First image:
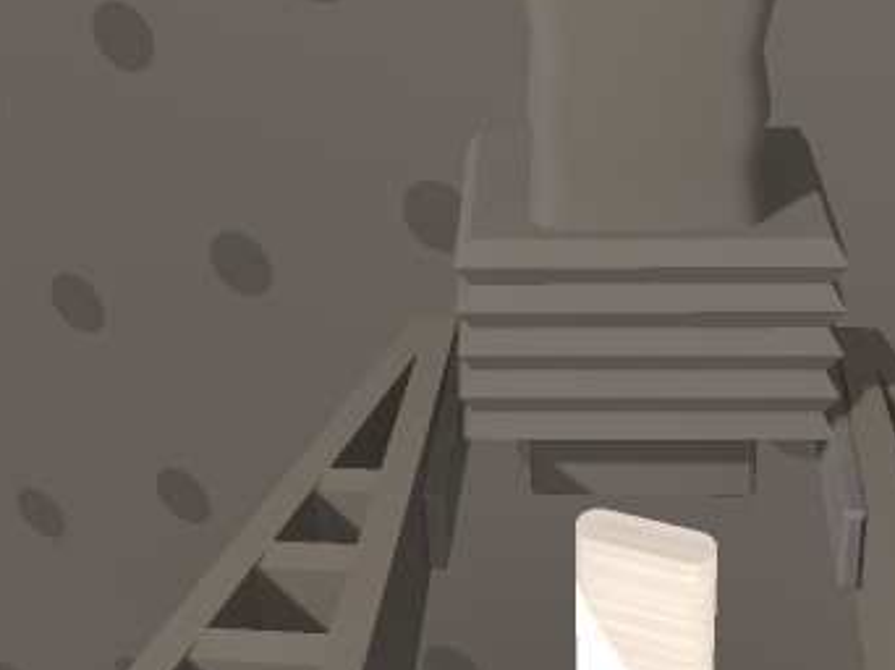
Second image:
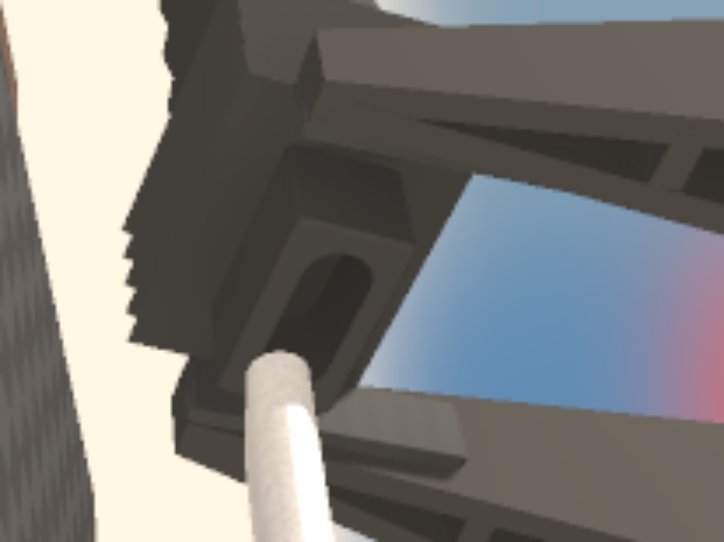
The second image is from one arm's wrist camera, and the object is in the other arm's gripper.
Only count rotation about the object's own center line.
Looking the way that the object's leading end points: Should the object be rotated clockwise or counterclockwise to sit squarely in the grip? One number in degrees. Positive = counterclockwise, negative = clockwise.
-3.2

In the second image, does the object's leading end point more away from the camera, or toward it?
Toward

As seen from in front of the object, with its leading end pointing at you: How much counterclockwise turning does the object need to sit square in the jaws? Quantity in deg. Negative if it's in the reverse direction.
3.2

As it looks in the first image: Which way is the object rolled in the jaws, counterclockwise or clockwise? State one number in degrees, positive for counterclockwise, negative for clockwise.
3.2
